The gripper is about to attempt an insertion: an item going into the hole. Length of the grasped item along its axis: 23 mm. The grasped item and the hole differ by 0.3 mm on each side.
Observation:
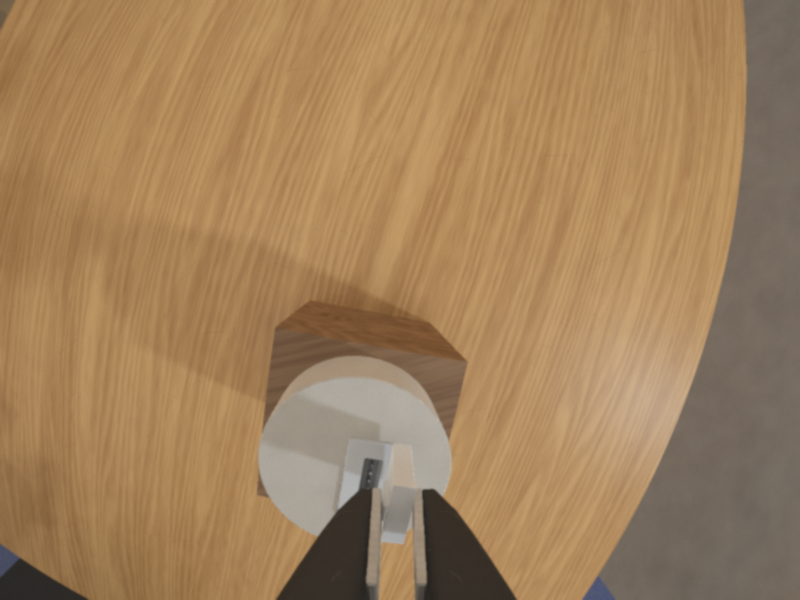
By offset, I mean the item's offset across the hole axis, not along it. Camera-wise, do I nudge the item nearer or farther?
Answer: farther
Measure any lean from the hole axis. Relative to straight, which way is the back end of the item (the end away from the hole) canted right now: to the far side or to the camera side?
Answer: Far side
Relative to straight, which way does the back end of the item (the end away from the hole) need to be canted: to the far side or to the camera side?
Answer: Camera side
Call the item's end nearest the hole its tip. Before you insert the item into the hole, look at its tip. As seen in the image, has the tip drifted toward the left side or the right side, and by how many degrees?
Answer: The right side, 4 degrees
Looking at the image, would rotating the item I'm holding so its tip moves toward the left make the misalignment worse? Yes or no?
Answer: No
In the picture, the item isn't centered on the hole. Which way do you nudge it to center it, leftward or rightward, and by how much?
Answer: Leftward, 9 mm
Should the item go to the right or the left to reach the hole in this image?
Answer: The left
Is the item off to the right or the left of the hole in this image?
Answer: The right
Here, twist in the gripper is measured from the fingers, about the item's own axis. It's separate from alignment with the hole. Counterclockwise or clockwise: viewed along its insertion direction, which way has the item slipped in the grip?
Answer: It has slipped clockwise in the grip.
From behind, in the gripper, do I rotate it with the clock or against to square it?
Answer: against
